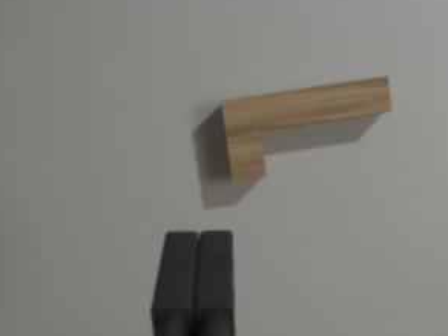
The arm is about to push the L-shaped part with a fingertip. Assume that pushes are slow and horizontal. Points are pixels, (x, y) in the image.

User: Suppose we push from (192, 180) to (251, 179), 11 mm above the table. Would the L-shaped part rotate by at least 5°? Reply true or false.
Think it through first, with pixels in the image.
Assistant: In the image, it goes mostly right.
The center of mass is at (291, 117).
The push's line passes below the center of mass.
Pushing right, below the center of mass, turns it counterclockwise.
Answer: true
